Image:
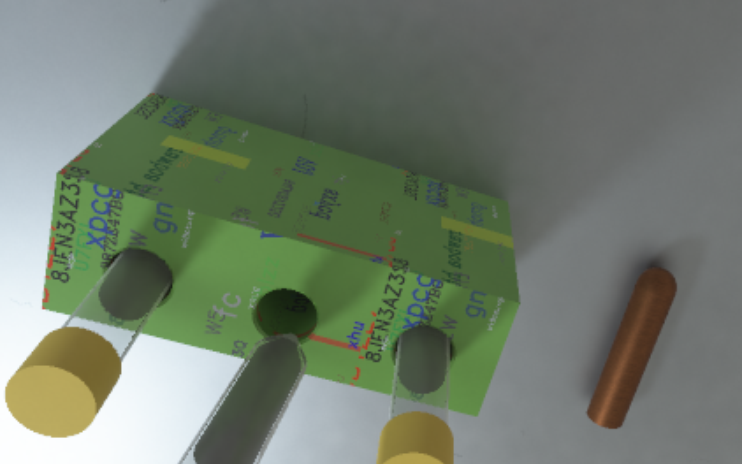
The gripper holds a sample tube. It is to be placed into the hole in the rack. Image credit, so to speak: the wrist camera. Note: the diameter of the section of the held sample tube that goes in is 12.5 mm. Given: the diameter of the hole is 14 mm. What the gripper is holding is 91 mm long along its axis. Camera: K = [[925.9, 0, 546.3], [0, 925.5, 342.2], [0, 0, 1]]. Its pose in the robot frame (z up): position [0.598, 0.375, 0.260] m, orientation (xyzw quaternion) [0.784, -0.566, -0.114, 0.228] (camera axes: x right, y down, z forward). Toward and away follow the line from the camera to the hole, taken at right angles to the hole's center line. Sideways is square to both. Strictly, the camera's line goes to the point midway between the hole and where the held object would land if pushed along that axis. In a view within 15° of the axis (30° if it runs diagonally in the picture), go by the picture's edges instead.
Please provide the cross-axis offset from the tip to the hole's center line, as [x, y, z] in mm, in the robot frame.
[5.2, 2.2, 0.0]
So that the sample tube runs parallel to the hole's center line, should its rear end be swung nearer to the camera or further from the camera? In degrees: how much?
1° further
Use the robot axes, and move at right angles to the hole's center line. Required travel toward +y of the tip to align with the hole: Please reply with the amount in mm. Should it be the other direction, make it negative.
2.2
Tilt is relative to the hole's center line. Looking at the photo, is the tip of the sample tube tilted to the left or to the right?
To the right.
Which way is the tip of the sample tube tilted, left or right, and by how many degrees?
Right, 5 degrees
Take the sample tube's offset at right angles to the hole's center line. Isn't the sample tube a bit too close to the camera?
No
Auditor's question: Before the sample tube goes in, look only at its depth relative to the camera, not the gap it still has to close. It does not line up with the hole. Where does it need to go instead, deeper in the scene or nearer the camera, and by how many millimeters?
Nearer the camera, 5.1 mm
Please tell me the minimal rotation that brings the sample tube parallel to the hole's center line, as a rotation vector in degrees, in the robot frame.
[5, -2, 0]
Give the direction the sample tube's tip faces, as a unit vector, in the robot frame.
[-0.03, -0.09, -1.00]
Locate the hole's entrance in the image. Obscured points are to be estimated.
(286, 317)
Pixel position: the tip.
(290, 339)
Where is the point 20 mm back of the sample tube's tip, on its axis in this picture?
(267, 380)
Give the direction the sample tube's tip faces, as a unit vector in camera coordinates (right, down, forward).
[0.00, -0.44, 0.90]
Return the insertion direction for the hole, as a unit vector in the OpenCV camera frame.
[-0.08, -0.49, 0.87]
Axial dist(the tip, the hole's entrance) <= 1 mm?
yes
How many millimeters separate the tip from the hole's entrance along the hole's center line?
0.3 mm
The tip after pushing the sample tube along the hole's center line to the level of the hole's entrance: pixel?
(291, 338)
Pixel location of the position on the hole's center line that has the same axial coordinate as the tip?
(286, 317)
